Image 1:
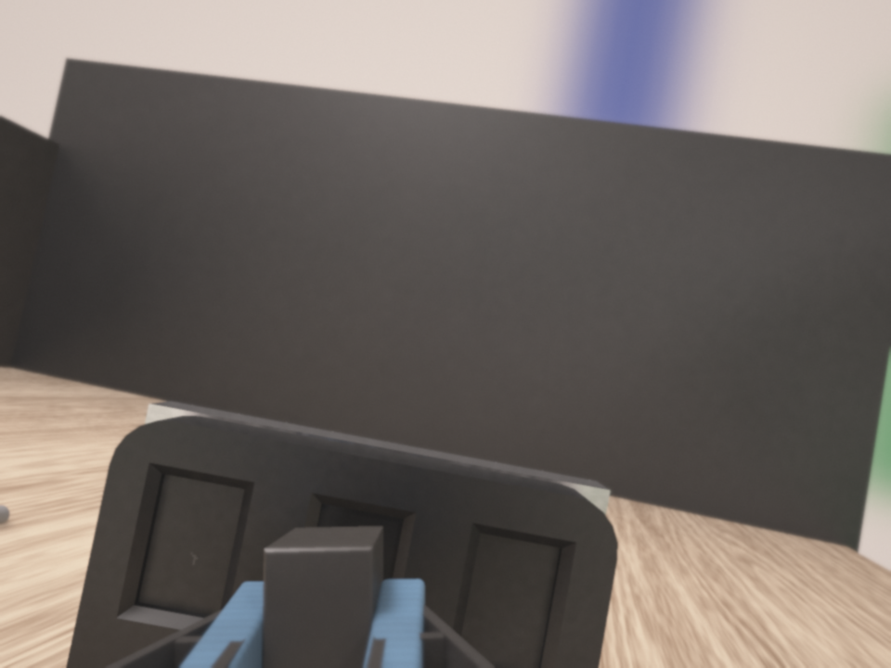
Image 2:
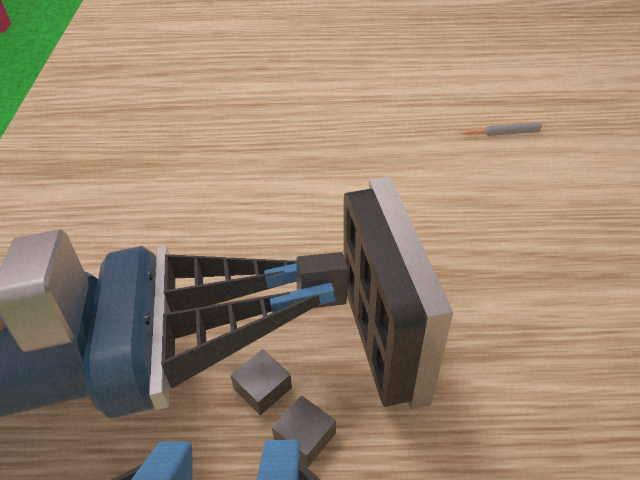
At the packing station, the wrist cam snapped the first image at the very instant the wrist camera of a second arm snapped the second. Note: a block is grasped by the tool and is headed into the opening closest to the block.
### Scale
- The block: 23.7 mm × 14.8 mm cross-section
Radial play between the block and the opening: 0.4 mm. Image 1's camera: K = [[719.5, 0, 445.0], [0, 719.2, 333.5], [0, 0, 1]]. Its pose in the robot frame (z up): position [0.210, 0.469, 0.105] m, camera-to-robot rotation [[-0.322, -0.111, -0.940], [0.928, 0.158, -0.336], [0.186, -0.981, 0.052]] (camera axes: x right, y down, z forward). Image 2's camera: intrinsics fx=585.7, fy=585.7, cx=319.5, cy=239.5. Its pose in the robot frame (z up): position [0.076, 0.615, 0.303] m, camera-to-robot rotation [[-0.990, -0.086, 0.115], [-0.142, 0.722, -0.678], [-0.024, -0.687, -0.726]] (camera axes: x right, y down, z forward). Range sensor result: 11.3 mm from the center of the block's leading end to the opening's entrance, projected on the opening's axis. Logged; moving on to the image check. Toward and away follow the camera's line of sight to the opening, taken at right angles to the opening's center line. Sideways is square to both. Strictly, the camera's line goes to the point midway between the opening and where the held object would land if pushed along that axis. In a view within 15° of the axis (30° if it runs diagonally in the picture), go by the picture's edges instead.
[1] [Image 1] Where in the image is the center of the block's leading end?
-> (339,599)

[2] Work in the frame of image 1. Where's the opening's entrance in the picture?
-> (348,579)

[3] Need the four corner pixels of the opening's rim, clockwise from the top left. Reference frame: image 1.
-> (319,505), (403,521), (378,654), (293,639)

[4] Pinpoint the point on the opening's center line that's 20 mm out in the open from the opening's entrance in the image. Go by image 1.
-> (334,617)

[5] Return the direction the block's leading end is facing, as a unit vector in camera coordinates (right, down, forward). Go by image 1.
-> [-0.02, 0.14, 0.99]

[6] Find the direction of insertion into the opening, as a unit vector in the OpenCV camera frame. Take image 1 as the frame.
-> [-0.03, 0.05, 1.00]

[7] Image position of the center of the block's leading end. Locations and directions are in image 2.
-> (344,278)

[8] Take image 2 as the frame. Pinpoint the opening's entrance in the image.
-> (365,274)

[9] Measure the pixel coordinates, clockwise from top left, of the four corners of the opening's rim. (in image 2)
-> (361,248), (370,270), (368,300), (360,278)

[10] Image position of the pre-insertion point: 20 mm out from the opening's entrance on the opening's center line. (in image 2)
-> (328,281)

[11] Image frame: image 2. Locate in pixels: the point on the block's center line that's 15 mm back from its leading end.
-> (316,281)

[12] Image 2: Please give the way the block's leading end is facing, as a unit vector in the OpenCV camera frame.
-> [0.98, -0.09, 0.19]

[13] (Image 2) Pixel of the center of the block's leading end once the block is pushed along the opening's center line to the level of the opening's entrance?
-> (365,274)

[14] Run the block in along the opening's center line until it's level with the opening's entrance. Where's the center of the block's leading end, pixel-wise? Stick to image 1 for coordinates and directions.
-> (346,579)

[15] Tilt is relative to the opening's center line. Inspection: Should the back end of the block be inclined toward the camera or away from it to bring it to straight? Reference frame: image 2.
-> The back end should be inclined 3.5° away from the camera.

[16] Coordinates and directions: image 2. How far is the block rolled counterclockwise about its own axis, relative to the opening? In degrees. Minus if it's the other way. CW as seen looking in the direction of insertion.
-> 11.4

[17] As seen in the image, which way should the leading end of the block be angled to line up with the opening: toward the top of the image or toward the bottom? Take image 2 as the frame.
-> top

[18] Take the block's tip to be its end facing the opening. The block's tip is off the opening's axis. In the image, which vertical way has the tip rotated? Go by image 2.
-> Down
